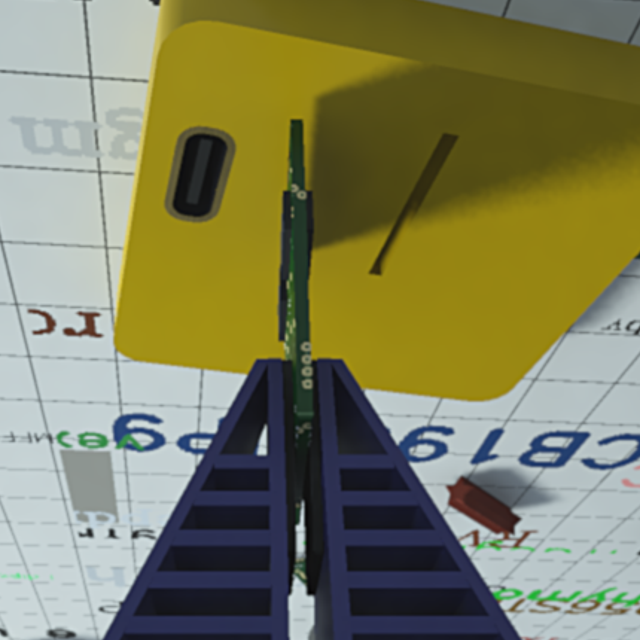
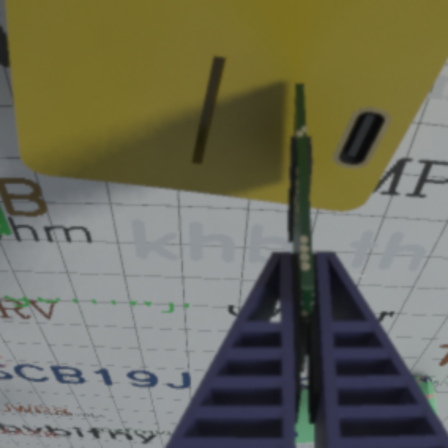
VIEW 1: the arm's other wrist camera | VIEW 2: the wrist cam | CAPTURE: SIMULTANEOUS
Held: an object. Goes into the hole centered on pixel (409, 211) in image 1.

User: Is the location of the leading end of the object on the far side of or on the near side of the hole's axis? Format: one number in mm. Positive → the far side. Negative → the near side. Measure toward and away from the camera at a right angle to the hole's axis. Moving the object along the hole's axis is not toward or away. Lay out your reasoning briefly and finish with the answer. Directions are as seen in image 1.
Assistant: Image 1: leading end at [292, 199], hole at [409, 211]
Image 2: leading end at [297, 138], hole at [207, 114]
Let g be the gap along the axis, d the offset away from image 1's camera, and s the offset to the right in image 1
s ≈ -16.2 mm
In image 1 it looks -4.0 mm out along the axis: 0.75 g + 0.66 d + 0.05 s = -4.0
In image 2 it looks 3.1 mm out along the axis: 0.71 g - 0.68 d + 0.19 s = 3.1
Solving: g = 2.0 mm, d = -7.0 mm
Final answer: -7.0

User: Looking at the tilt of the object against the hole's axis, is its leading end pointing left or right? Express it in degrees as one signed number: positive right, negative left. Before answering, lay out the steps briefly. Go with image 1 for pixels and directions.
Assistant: Leading end at [292, 199]
30 mm back along its center line: [296, 386]
If it were straight, that would be at [297, 385]
The difference has a component of 0.8 px left
At about 8.21 px/mm, that's 0.8 / 8.21 = 0.1 mm
Its back end leans asin(0.1 / 30) = 0° that way
Final answer: 0

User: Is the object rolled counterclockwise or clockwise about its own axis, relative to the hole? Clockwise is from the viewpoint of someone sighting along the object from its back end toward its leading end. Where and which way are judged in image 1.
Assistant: Counterclockwise

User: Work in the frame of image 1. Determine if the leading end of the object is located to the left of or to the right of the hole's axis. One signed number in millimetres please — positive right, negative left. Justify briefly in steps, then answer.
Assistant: Leading end at [292, 199], hole at [409, 211]
Gap along the axis ≈ 2.0 mm
Pushed straight in, it lands at [291, 188]
Its miss has a component of 115.7 px left
Scale that way ≈ 7.16 px/mm
Offset = 115.7 / 7.16 = 16.2 mm
Final answer: -16.2
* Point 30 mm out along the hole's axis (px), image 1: [429, 390]
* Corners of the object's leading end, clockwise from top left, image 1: [290, 117], [303, 117], [293, 265], [283, 265]
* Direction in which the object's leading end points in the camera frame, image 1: [0.00, -0.88, 0.47]
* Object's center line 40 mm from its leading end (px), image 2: [303, 323]
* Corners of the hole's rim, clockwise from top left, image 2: [213, 55], [226, 57], [202, 164], [191, 163]
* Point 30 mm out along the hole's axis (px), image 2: [196, 245]
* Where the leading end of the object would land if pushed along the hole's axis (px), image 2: [296, 130]
